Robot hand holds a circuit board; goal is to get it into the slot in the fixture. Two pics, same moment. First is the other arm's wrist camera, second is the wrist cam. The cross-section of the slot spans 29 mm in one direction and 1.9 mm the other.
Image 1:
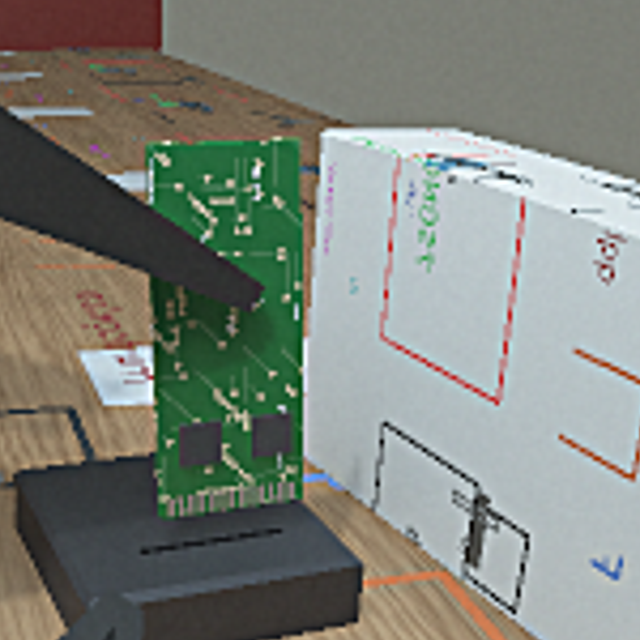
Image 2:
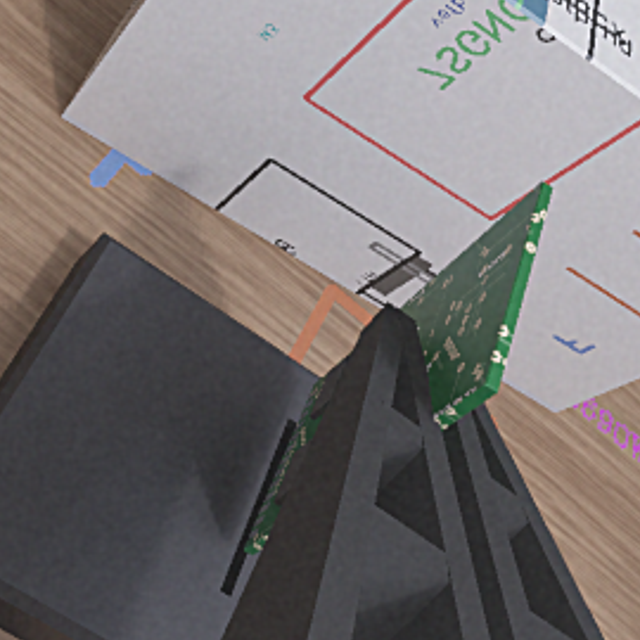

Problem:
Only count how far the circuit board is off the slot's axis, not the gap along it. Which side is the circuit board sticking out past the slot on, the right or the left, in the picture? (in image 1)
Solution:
right
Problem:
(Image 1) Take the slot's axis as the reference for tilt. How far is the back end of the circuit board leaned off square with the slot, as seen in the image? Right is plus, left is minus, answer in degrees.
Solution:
-4°
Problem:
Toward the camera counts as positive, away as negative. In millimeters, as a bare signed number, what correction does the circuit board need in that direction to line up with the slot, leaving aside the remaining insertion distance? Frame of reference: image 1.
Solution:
2.5
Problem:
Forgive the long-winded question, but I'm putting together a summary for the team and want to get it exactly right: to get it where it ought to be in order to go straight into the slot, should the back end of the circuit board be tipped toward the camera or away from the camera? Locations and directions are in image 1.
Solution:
Toward
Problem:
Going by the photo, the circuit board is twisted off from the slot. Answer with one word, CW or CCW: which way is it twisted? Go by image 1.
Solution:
CW
